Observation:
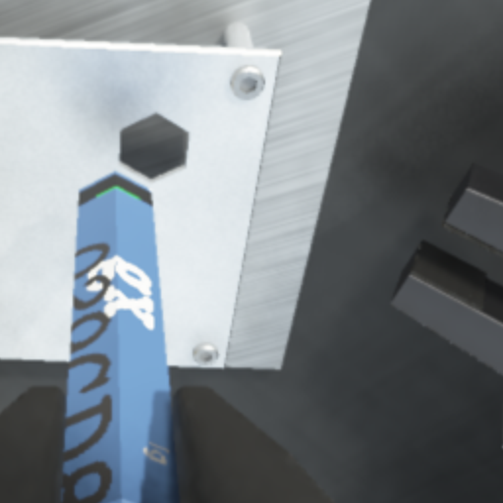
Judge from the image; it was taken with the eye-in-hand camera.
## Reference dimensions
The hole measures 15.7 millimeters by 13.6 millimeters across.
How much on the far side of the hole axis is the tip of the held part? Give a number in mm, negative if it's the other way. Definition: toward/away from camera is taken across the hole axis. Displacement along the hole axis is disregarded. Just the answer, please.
2.0

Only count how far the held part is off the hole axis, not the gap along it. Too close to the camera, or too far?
Too far.

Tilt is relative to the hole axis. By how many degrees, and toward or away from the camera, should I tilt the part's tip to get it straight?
3.0 degrees, toward the camera.

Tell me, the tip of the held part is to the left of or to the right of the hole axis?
Left

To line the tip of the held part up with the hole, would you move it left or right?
Right

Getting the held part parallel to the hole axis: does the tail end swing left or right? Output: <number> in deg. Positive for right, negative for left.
-1.8

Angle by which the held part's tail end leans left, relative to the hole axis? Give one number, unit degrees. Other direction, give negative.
-1.8

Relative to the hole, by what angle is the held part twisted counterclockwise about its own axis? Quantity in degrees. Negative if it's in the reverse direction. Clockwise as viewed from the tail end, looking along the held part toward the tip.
1.8

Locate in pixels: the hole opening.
(153, 149)

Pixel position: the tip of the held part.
(115, 207)

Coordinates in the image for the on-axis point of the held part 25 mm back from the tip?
(116, 285)

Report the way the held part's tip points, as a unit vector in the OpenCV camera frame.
[0.00, -0.63, 0.77]

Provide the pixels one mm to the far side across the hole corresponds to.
4.6

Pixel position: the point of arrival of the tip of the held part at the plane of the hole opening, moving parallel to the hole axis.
(117, 158)

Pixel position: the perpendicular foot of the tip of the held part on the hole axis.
(155, 198)
